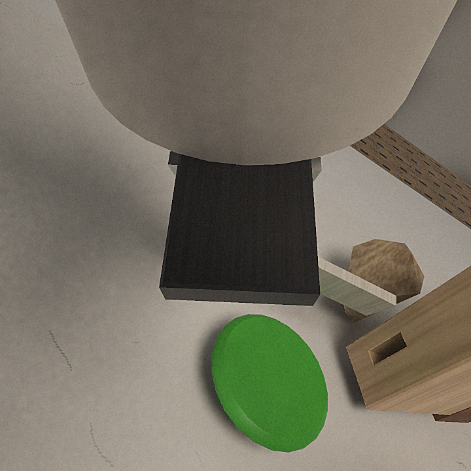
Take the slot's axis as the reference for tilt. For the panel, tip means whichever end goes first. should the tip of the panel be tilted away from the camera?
yes
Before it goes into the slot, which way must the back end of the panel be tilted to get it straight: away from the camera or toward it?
The back end must be tilted 10° toward the camera.
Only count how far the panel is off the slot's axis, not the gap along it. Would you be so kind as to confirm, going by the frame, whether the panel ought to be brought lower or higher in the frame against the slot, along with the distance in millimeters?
Lower, 18.1 mm
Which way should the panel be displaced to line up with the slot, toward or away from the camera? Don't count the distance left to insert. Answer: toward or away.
away
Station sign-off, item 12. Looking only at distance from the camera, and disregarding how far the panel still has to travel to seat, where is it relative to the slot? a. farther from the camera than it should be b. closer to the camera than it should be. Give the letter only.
b
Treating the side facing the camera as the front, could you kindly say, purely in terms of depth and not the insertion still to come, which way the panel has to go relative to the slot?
Toward the back
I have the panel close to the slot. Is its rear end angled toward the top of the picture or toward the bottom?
Top
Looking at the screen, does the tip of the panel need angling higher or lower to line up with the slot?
Higher
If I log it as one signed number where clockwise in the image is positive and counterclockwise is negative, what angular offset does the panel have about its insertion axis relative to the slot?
17°
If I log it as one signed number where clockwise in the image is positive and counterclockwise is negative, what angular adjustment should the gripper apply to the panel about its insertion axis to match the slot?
-17°
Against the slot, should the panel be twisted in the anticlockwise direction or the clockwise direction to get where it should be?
anticlockwise
